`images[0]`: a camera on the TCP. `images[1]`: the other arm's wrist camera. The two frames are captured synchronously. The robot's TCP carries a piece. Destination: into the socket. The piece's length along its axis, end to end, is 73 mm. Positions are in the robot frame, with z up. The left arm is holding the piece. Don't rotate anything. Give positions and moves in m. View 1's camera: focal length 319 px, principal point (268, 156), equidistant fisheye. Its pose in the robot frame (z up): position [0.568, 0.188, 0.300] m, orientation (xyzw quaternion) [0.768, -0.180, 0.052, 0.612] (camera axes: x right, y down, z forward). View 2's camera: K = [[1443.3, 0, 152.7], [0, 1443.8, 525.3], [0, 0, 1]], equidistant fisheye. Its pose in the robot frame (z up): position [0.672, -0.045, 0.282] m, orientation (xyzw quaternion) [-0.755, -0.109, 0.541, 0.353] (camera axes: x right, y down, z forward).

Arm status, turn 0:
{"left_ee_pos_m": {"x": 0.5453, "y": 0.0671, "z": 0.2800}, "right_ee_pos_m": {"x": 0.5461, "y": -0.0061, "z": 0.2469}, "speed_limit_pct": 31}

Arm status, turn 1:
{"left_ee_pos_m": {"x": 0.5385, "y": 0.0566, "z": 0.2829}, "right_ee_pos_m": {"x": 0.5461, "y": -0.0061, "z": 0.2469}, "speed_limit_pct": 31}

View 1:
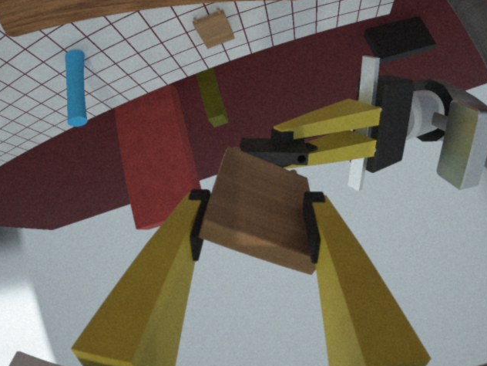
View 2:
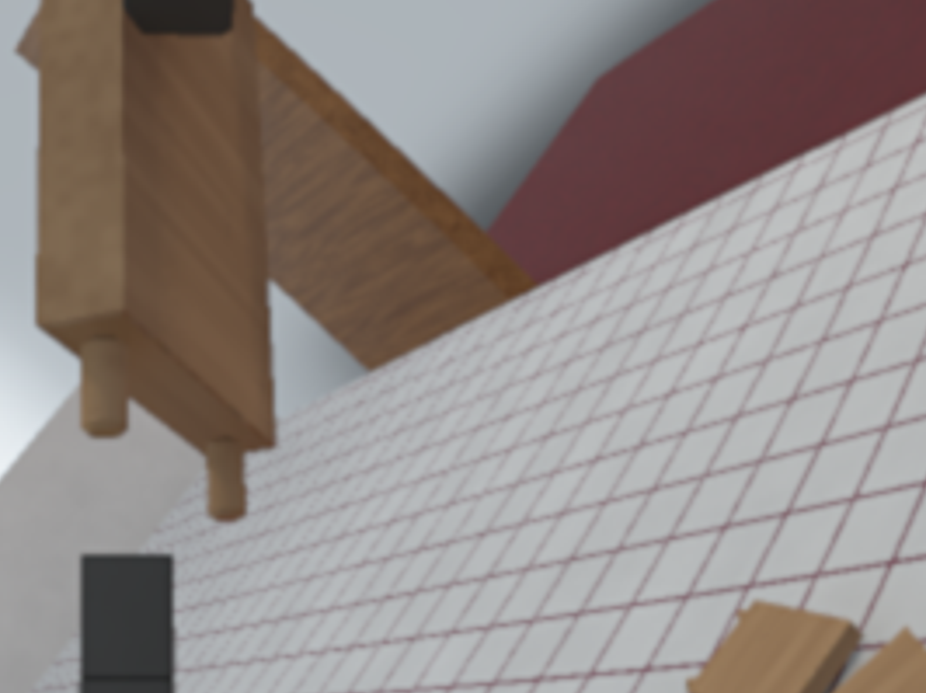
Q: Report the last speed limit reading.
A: 31%
